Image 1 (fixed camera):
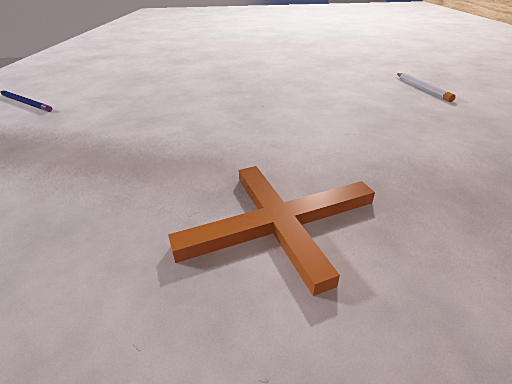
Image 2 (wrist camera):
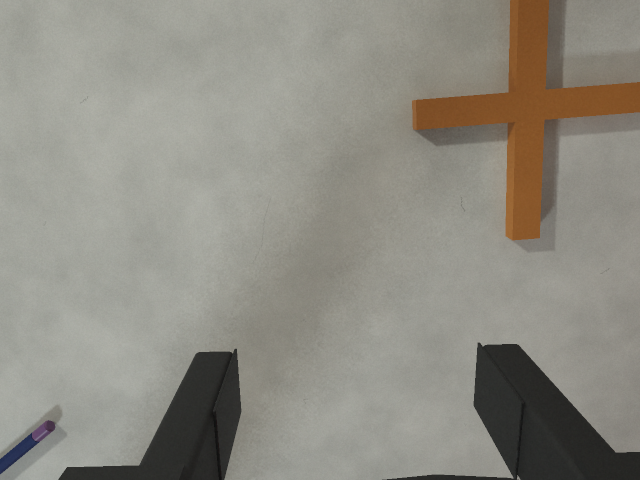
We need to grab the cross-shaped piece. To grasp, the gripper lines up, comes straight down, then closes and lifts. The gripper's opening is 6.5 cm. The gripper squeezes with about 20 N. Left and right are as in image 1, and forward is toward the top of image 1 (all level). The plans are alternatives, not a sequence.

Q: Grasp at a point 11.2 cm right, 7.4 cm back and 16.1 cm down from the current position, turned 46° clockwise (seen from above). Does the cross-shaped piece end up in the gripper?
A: No.

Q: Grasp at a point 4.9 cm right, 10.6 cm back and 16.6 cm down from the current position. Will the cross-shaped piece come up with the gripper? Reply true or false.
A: true

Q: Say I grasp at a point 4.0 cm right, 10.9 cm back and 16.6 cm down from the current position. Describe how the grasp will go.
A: It's held firmly, and lifts cleanly.
